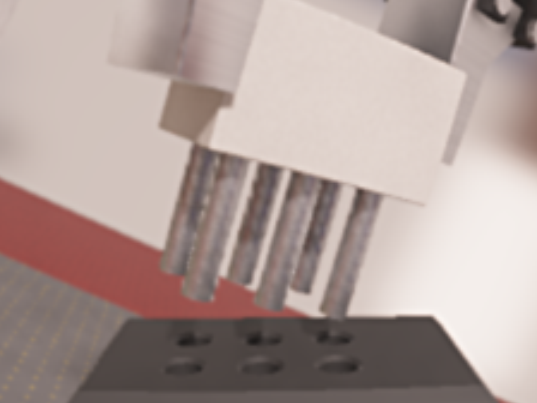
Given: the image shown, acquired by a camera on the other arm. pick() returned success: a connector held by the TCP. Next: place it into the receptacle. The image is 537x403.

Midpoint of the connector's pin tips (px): (252, 292)
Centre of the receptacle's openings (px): (261, 351)
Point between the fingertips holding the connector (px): (302, 117)
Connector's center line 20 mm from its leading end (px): (287, 173)
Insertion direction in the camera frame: [0.01, 0.96, 0.26]
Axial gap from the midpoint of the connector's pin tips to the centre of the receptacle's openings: 9.2 mm
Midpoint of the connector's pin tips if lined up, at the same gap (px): (260, 296)
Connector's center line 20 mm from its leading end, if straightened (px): (250, 168)
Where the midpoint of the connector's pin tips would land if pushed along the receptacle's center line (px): (254, 345)

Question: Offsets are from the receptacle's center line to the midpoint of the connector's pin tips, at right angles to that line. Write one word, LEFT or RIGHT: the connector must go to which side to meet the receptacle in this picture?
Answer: RIGHT

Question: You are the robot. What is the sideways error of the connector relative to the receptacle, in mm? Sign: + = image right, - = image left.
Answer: -1.2 mm

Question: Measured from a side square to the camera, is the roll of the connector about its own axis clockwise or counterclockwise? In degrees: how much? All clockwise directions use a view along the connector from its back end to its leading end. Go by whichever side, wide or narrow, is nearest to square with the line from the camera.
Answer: 28° counterclockwise

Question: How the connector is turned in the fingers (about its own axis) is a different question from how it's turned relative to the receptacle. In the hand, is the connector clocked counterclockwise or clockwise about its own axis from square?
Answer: Clockwise

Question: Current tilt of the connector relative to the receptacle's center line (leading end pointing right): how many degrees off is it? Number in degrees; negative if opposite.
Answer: -17

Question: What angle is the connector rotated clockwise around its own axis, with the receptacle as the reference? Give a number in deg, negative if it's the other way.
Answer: -26

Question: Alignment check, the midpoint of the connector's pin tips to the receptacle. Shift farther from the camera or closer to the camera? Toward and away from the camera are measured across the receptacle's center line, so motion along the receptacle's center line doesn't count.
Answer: Closer

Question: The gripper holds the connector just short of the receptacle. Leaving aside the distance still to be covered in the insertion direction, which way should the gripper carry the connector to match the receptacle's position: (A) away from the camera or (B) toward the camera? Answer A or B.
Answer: B

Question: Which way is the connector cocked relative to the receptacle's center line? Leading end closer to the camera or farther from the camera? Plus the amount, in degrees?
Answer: 1° closer
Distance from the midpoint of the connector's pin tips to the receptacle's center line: 2.8 mm
